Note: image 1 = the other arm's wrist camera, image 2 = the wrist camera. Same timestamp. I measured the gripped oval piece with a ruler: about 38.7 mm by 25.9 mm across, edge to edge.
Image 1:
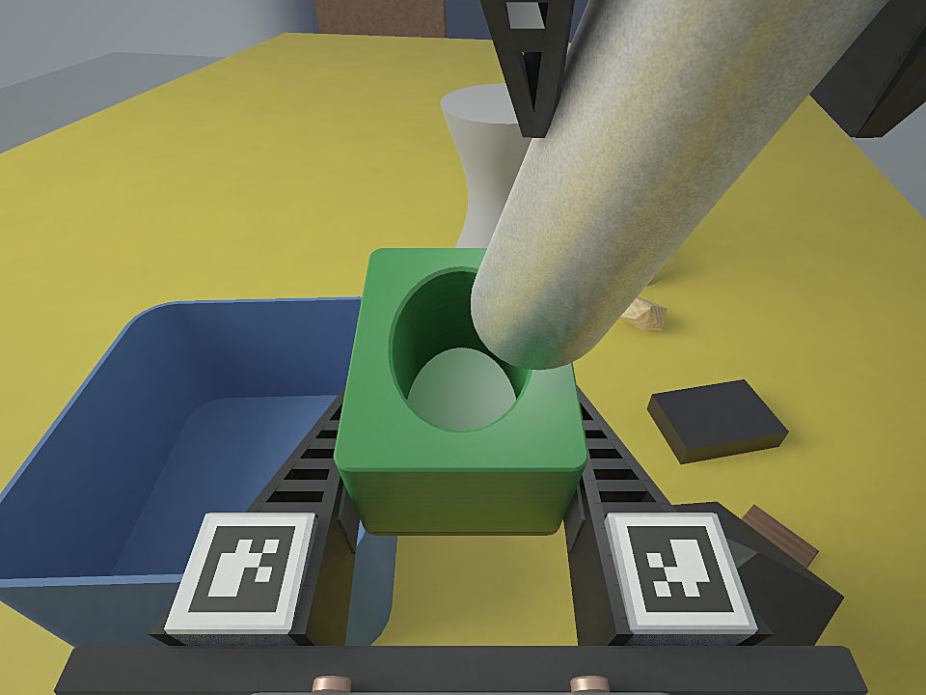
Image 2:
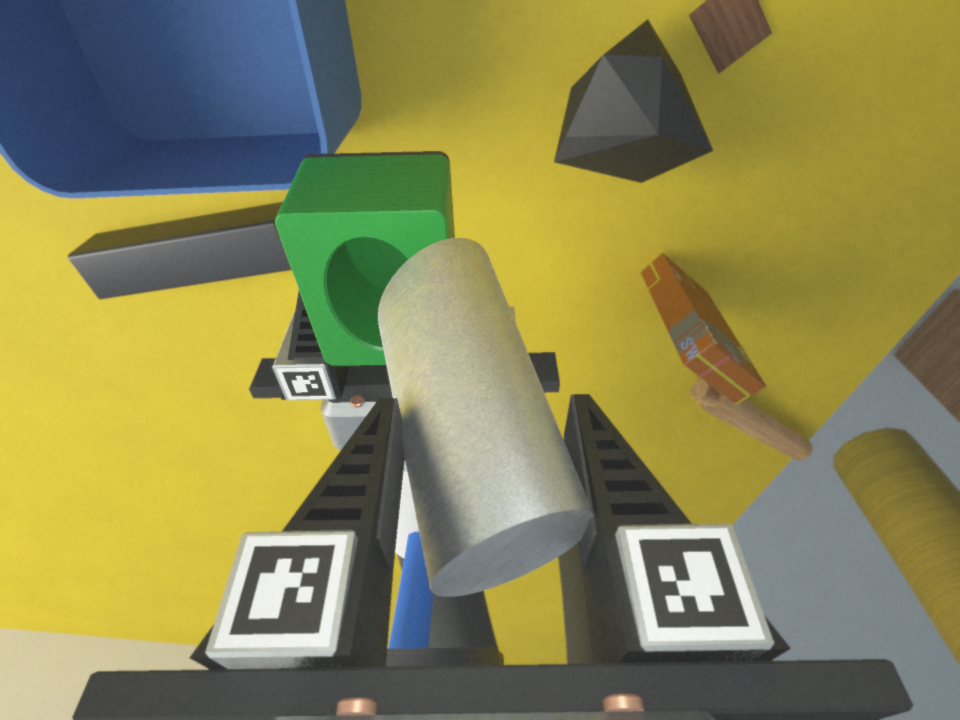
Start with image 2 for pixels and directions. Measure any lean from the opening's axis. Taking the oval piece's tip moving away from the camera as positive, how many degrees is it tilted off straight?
-2°
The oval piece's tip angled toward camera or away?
toward
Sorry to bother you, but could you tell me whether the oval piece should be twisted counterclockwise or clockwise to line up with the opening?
Counterclockwise
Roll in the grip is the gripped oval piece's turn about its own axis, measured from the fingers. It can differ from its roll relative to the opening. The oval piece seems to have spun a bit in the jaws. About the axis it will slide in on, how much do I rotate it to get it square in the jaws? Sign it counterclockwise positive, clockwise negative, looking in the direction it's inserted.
32°
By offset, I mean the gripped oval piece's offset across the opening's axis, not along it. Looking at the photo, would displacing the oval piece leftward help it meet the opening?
Yes
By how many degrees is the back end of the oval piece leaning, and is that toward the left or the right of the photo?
15°, toward the right.
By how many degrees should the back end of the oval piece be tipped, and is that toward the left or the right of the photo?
15°, toward the left.
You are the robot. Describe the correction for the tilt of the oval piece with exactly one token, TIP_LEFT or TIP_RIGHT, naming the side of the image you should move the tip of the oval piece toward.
TIP_RIGHT
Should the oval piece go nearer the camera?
No
